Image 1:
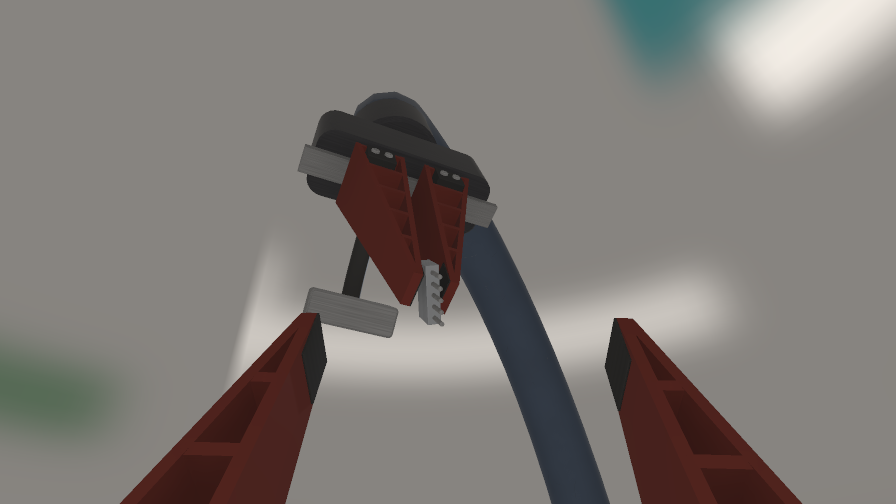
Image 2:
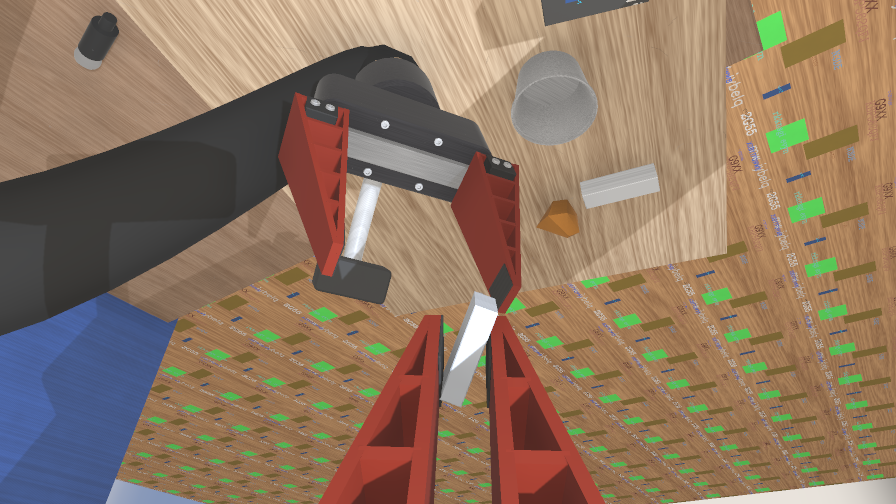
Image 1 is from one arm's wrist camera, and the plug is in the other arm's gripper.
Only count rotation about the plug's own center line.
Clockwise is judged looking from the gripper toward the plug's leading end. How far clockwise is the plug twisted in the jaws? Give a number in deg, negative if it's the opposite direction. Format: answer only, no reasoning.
19.6
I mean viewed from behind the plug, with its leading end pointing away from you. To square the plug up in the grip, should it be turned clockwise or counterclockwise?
Counterclockwise
